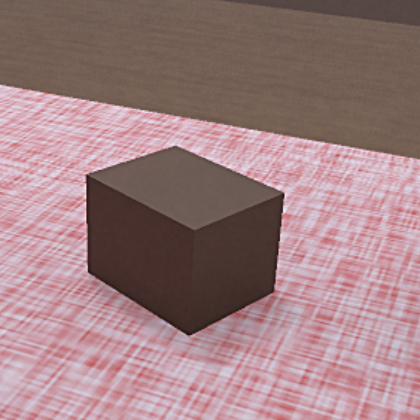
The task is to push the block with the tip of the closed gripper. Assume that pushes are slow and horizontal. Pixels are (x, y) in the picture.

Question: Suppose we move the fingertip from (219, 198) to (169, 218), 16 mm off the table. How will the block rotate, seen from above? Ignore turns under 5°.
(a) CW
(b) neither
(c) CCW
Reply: c

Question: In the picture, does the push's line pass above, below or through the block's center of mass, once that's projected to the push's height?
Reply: Above it

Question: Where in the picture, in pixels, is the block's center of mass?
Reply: (181, 234)
